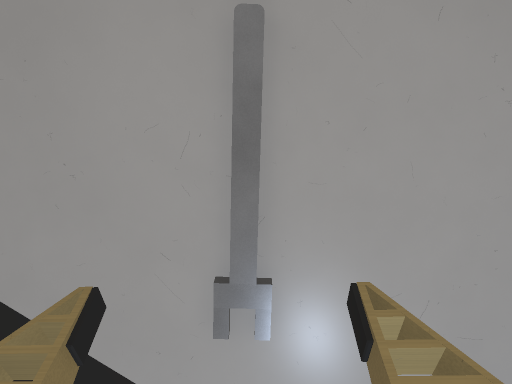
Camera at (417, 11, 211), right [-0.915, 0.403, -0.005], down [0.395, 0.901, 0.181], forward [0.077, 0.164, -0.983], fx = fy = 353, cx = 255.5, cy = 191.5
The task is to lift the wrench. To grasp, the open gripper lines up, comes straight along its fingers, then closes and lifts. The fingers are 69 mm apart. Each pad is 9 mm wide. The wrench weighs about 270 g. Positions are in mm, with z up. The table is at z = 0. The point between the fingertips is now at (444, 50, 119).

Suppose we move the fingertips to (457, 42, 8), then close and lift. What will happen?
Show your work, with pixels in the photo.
Open fingertips: (157, 205) and (274, 203)
Their height above the table: 8 mm
Way in: clear.
The fingers overlap it by 4 mm from their tips.
Width at the pads: 16 mm
Once gripped, the pads press on it head-on.
Weight: about 270 g
Center of mass: (245, 200)
The pads can hold that.
Answer: It's held firmly, and lifts cleanly.
